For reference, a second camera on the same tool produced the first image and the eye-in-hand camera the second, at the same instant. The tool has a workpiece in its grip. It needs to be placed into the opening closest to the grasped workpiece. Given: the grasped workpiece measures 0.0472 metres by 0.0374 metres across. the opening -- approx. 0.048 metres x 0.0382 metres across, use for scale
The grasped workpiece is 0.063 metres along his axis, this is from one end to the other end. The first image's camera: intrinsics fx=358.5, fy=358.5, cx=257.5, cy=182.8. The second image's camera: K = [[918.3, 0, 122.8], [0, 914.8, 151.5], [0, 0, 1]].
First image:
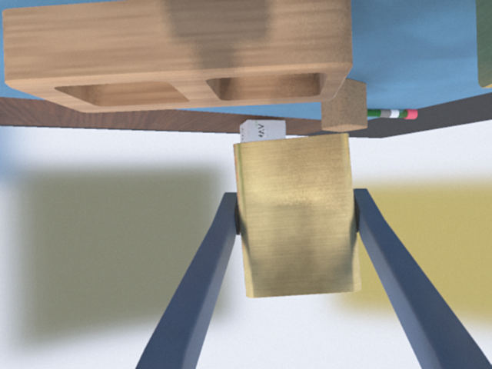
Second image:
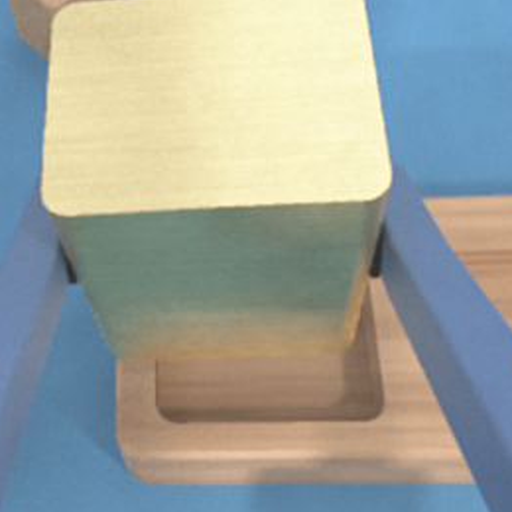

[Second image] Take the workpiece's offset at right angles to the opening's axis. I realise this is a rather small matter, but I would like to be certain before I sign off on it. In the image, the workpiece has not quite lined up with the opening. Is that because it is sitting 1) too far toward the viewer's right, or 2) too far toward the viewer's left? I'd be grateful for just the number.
2

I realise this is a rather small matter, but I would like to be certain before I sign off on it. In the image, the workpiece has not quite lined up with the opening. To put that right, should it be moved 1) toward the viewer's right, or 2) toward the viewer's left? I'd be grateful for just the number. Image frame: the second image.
1

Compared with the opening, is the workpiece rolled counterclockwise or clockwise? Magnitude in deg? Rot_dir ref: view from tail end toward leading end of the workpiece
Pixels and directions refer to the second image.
0°

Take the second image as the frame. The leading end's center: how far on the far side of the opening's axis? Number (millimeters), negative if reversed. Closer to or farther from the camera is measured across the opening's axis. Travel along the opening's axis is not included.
4.7

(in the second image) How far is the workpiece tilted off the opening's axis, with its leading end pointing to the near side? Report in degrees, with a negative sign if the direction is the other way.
0

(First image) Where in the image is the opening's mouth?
[267, 88]

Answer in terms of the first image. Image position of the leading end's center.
[289, 142]

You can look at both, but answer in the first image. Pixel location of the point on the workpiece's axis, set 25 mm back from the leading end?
[294, 198]

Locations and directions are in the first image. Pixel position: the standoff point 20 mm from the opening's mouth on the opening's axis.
[269, 134]

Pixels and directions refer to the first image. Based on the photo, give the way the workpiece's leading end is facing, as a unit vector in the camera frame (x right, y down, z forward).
[-0.09, -1.00, -0.01]

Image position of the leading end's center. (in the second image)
[225, 268]

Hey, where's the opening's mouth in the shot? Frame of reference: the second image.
[264, 334]

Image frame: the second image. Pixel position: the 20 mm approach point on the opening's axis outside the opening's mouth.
[269, 301]

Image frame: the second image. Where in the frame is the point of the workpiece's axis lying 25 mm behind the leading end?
[219, 211]

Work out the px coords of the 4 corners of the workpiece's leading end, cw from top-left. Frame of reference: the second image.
[110, 192], [334, 180], [355, 354], [107, 362]

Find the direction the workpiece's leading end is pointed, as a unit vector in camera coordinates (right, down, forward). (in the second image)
[0.13, 0.51, 0.85]

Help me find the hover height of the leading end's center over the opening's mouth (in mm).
23.2 mm

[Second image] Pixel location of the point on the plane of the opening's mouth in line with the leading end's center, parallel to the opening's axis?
[223, 309]

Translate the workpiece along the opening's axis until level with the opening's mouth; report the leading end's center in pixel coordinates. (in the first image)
[287, 91]
